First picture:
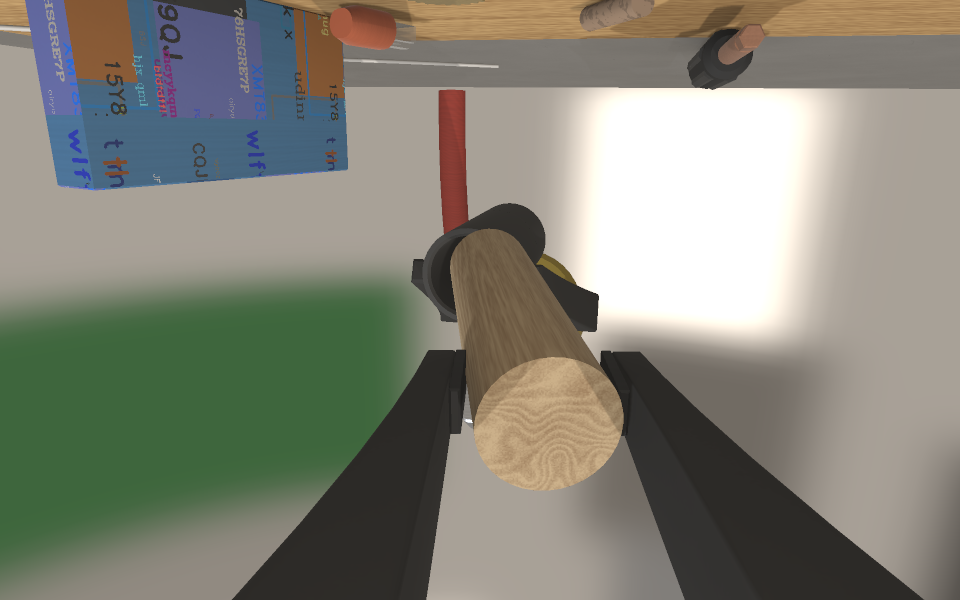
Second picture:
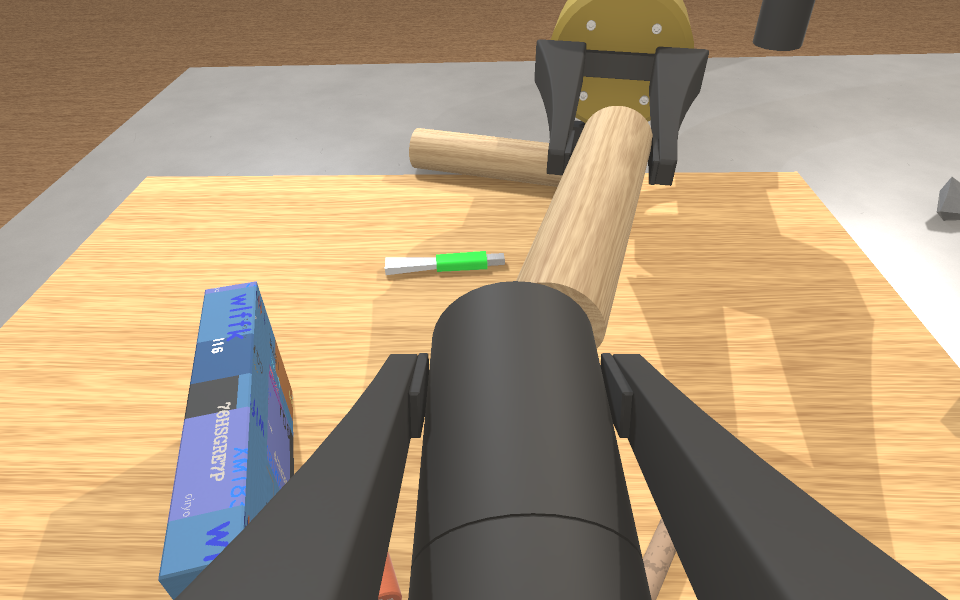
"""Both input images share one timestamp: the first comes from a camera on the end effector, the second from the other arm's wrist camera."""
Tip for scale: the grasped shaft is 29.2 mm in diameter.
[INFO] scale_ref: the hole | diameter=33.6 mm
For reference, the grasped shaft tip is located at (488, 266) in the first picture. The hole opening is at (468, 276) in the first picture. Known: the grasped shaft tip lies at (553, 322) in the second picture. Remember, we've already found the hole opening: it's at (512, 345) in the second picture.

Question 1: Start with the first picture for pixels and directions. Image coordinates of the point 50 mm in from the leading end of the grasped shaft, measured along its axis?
(505, 311)

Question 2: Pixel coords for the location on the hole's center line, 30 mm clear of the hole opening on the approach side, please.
(448, 295)

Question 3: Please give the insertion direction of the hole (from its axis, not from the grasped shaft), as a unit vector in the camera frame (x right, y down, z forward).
[0.23, -0.26, 0.94]

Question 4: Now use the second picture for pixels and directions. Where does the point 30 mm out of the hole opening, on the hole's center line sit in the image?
(508, 273)

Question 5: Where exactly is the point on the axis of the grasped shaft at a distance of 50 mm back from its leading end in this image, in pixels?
(587, 225)

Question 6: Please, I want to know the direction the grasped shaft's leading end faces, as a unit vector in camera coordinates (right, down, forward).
[-0.31, 0.64, -0.70]

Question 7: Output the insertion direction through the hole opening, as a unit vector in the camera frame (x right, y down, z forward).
[0.00, 0.63, -0.78]

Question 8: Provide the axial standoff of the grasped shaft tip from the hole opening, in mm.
18.4 mm

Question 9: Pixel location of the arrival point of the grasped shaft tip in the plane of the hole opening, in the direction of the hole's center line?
(560, 369)

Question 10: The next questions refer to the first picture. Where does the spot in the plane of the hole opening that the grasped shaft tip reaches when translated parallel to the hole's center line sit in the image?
(498, 257)

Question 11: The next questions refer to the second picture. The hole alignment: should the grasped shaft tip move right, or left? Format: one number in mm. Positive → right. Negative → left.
-11.5

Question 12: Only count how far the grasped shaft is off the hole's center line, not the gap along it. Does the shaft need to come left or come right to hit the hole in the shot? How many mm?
Left, 11.5 mm

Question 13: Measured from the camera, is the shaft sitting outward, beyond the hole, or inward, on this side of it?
Outward

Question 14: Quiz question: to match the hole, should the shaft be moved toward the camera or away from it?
Toward it

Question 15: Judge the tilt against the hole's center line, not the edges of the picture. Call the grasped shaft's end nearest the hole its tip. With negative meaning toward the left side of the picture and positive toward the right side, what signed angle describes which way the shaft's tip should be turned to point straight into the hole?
+18.6°

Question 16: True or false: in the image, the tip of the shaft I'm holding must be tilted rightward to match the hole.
True

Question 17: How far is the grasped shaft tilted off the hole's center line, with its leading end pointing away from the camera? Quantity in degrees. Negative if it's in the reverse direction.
0.6
